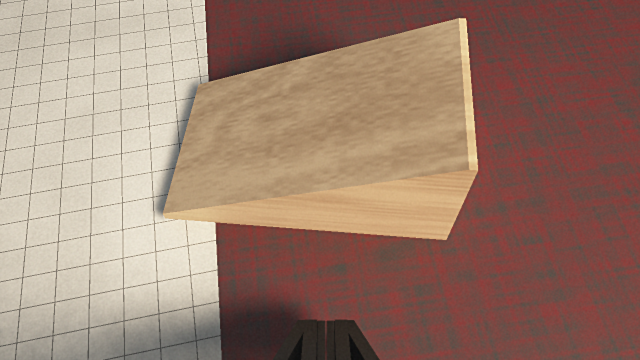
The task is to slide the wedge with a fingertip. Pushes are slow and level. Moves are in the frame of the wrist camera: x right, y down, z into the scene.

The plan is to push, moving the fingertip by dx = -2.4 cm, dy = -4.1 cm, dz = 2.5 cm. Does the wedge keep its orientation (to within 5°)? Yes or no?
No
